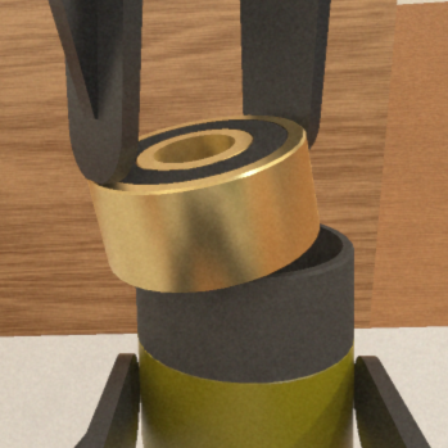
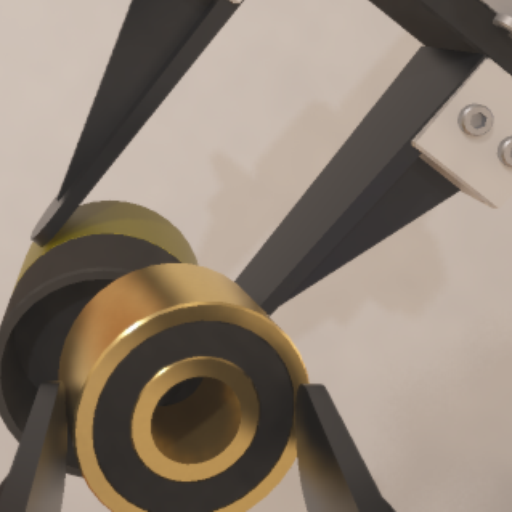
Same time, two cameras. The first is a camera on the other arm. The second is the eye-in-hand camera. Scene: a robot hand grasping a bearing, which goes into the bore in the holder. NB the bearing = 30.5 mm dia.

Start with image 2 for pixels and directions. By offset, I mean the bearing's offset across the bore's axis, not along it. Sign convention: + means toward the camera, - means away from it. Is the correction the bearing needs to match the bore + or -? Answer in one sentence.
The correction is -.

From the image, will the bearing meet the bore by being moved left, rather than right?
Yes

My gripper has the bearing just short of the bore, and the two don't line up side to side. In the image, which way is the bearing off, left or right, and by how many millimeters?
Right, 9 mm

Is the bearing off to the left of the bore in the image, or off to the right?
It's off to the right.

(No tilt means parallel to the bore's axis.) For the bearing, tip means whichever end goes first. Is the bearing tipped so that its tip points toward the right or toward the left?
Its tip points toward the left.

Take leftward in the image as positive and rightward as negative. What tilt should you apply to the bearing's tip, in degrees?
-13°

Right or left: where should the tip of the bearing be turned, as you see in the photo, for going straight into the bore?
right
